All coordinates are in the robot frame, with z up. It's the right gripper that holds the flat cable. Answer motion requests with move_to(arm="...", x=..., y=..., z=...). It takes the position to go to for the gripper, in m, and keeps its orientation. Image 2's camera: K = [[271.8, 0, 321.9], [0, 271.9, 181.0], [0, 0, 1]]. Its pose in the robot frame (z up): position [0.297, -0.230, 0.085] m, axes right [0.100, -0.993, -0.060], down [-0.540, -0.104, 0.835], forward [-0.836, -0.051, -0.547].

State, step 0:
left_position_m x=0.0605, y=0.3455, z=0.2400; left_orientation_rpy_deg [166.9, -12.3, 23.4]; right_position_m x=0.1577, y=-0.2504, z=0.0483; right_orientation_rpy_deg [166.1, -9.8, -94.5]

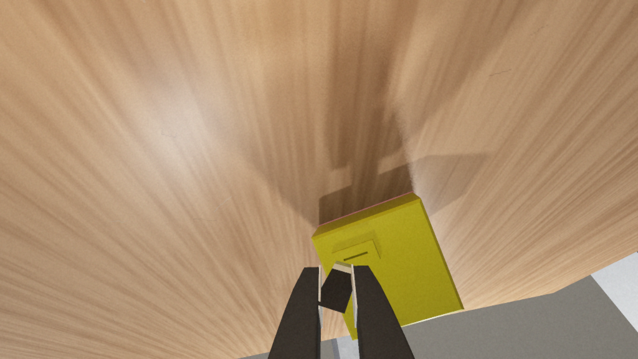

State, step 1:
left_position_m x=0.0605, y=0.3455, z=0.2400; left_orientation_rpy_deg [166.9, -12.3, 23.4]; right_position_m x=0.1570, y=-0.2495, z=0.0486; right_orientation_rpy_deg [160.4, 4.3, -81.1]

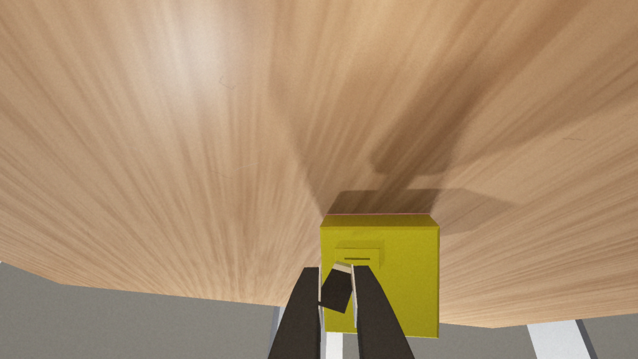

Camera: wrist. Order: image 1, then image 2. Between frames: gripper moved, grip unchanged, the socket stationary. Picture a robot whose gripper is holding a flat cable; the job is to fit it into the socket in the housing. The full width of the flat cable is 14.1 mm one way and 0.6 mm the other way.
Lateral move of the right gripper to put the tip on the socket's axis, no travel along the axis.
move_to(arm="right", x=0.1594, y=-0.2543, z=0.0472)
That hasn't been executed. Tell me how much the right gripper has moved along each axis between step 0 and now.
x=-0.0007, y=0.0009, z=0.0003
